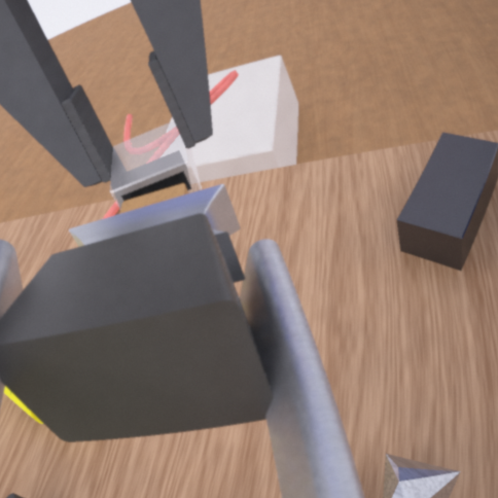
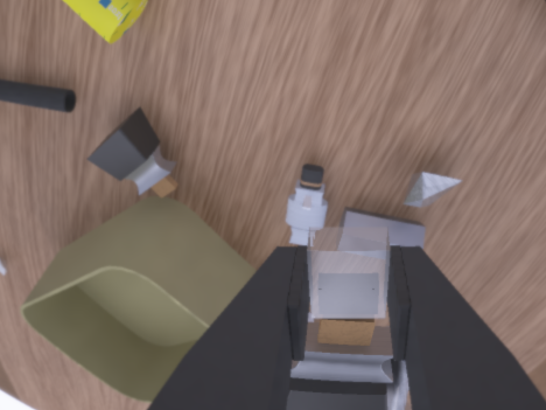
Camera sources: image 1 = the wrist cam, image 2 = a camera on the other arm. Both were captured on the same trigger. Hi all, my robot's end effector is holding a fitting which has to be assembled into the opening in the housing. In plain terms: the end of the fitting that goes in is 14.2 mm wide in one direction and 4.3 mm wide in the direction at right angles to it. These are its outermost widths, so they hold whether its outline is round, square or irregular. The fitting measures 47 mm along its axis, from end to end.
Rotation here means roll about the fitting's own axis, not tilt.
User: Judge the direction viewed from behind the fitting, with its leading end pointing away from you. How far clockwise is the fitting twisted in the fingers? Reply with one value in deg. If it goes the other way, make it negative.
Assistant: -24
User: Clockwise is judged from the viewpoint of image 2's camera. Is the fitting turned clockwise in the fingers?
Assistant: yes
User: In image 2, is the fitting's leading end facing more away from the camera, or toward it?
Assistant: toward
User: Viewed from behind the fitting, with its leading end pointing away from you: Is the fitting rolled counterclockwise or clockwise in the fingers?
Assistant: counterclockwise
